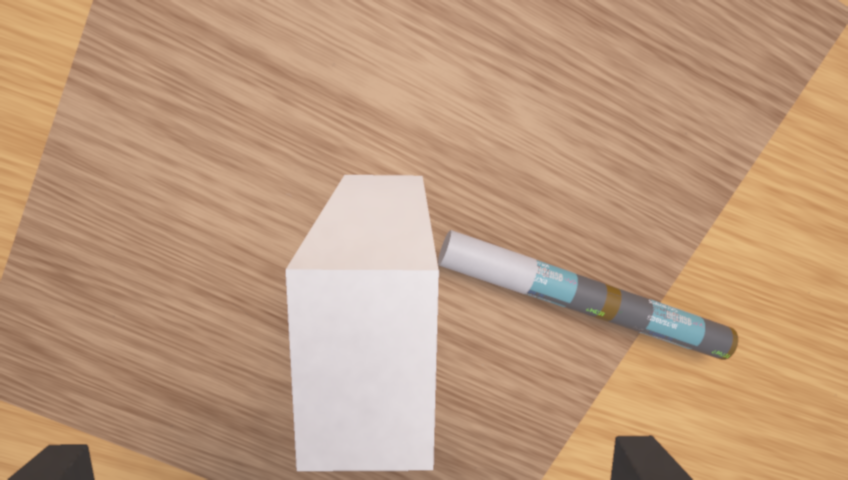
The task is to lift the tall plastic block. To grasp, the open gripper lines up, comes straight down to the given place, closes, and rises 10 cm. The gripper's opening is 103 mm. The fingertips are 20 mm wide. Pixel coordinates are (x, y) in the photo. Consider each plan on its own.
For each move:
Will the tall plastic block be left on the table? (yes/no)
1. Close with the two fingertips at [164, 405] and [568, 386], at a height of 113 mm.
no
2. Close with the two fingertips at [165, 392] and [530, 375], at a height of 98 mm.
no
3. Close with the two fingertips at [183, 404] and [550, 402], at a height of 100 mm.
no
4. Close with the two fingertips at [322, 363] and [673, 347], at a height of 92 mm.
yes
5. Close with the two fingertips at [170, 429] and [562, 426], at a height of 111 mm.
no
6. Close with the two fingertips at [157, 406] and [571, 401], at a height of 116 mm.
no
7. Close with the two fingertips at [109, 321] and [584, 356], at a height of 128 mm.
yes
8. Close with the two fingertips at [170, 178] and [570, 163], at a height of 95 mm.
yes
